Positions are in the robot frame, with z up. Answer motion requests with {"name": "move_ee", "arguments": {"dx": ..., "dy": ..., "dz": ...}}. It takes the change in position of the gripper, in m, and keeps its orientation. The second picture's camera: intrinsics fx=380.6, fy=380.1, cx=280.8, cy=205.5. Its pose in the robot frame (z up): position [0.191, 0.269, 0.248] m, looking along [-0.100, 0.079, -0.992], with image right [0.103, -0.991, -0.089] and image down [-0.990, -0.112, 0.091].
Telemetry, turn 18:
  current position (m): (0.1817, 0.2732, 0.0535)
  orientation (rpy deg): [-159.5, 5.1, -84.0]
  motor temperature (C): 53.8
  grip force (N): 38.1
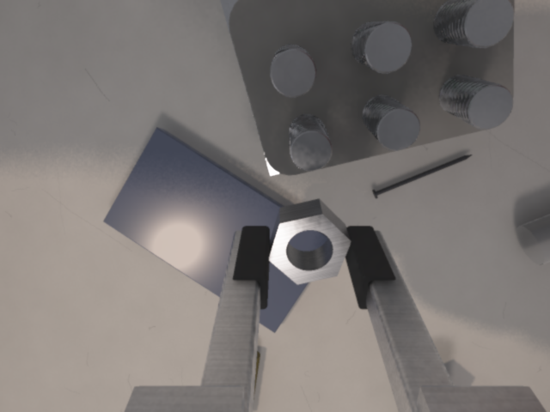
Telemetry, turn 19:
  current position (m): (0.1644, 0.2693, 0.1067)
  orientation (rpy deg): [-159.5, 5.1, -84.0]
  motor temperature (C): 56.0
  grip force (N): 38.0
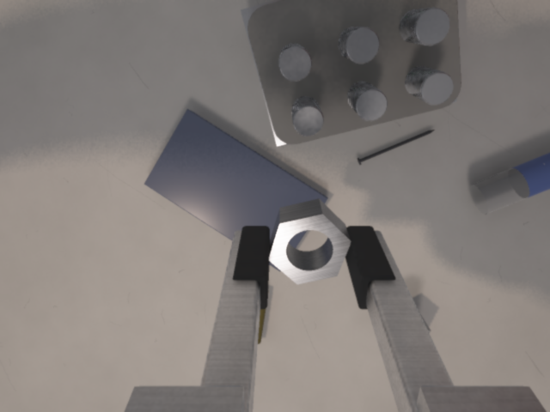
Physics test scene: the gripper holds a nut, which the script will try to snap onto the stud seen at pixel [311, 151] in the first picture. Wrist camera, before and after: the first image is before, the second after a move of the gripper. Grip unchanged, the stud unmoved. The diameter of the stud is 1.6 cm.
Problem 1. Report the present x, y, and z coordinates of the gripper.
(0.1644, 0.2693, 0.1067)
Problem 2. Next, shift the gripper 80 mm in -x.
{"name": "move_ee", "arguments": {"dx": -0.0800, "dy": 0.0000, "dz": 0.0000}}
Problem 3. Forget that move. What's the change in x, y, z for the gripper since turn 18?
(-0.0173, -0.0039, 0.0532)
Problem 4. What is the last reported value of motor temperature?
56.0 C
